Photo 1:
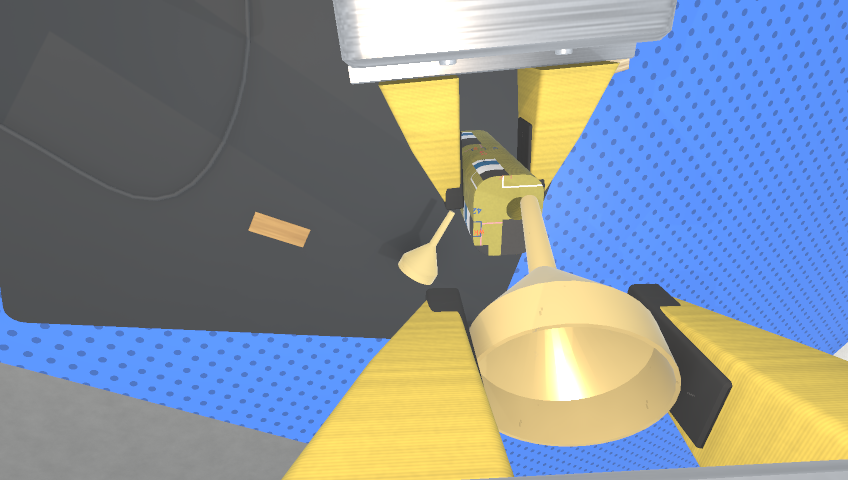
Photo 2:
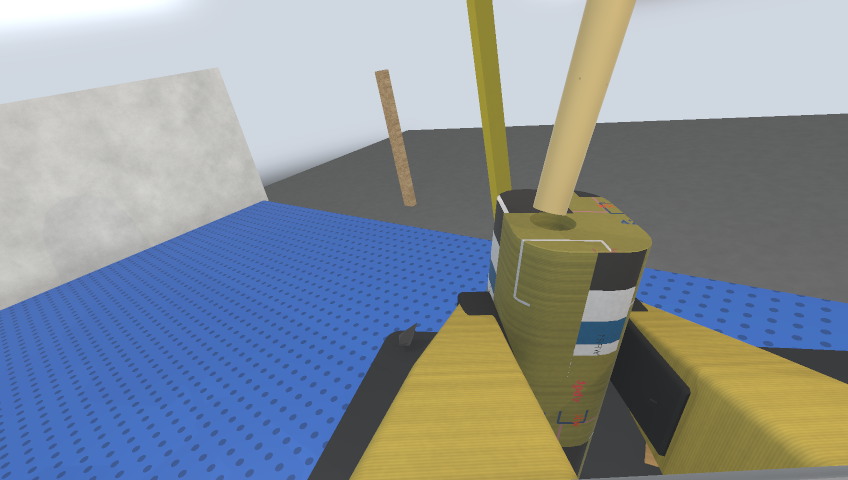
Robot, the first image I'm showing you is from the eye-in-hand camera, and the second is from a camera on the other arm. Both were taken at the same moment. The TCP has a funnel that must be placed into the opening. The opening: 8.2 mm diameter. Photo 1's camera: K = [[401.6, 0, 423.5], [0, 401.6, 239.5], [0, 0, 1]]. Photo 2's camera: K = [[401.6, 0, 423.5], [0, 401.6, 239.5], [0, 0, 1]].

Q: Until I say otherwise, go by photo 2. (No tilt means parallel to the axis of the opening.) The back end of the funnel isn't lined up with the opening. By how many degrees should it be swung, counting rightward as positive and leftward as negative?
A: -6.1°

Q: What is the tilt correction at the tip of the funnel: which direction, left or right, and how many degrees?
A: Right, 6.1°

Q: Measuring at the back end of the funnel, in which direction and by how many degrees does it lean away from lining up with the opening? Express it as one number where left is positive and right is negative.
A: -6.1°

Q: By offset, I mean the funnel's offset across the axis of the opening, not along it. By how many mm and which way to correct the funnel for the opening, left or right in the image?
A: 0.9 mm right

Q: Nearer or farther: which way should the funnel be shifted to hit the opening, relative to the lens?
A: Farther

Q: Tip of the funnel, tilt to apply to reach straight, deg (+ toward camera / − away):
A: -13.0°
